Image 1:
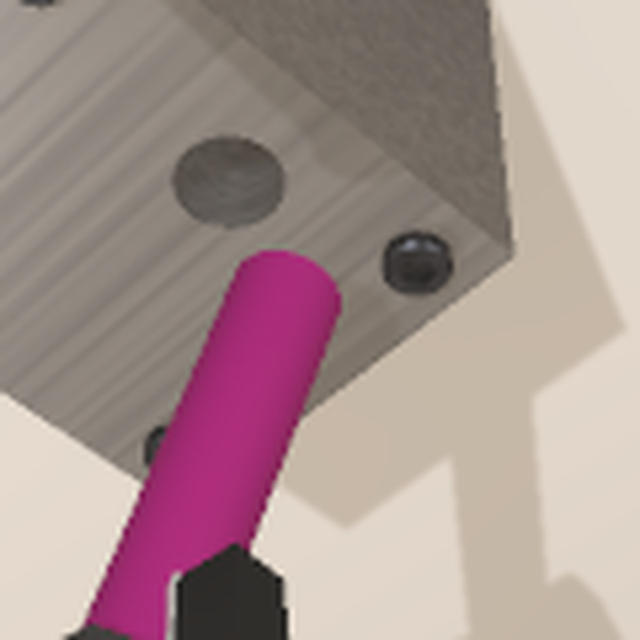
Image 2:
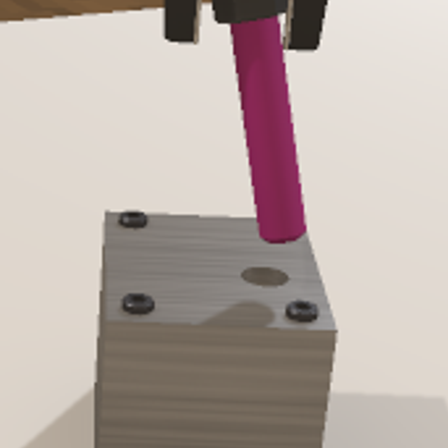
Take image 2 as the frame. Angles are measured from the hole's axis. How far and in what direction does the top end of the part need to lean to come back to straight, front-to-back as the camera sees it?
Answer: 7° toward the camera
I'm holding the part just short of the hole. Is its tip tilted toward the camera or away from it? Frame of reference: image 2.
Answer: Toward the camera.
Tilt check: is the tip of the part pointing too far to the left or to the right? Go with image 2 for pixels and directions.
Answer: right
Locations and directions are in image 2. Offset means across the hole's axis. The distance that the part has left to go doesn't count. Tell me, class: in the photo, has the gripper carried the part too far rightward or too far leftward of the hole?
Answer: It has carried it too far rightward.
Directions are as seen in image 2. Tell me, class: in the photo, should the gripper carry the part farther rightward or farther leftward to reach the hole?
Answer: It should carry it farther leftward.
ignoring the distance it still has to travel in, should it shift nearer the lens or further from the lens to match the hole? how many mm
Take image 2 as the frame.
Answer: further from the lens, 5 mm
